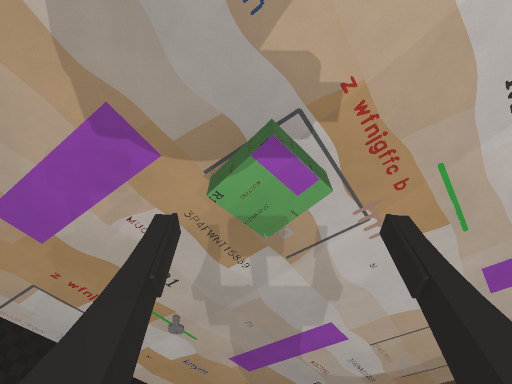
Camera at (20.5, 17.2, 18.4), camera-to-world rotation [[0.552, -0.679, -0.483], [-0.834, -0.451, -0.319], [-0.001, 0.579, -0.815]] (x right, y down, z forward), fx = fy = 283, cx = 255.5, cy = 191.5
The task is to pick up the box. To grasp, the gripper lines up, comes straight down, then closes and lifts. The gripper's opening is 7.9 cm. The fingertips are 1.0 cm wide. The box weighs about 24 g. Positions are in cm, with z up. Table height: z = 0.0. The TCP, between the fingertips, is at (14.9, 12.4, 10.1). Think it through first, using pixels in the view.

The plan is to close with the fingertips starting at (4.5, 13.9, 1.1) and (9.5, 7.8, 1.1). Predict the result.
Open fingertips: (181, 221) and (279, 213)
Their height above the table: 1.1 cm
Way in: a finger hits the box at (281, 220).
Answer: A finger hits the box on the way in.
